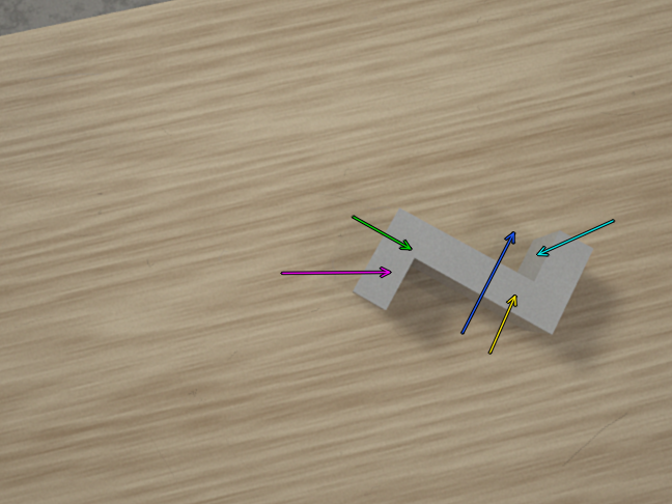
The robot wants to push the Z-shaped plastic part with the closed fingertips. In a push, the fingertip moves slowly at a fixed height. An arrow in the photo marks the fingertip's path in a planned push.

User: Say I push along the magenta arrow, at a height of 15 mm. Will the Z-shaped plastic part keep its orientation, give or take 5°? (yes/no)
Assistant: yes
